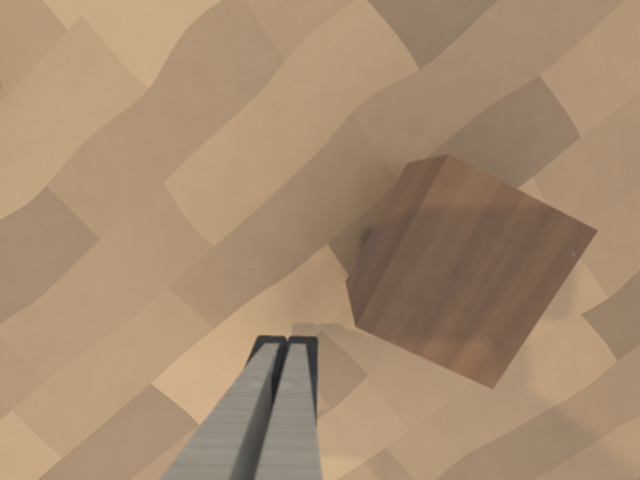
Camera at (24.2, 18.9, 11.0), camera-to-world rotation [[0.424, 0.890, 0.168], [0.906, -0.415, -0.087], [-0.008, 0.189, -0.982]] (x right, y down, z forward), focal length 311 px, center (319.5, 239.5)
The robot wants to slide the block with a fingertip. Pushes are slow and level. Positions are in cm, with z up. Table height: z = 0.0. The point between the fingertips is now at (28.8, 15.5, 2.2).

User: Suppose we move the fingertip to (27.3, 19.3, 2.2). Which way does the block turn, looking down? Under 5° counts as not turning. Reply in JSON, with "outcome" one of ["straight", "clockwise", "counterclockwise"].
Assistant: {"outcome": "clockwise"}

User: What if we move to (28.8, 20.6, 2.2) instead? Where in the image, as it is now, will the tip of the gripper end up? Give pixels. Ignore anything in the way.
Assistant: (441, 297)
